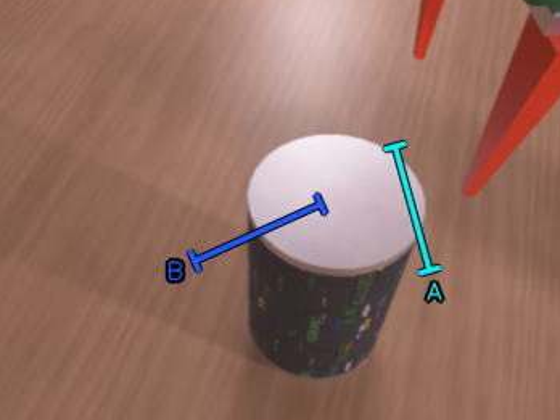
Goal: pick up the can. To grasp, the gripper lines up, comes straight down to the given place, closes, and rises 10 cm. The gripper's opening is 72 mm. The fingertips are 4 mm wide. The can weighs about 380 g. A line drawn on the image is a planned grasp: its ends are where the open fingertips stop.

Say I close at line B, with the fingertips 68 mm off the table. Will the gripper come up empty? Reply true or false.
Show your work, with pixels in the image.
Open fingertips: [194, 261] and [320, 204]
Way in: a finger hits the can at [327, 143].
Answer: true
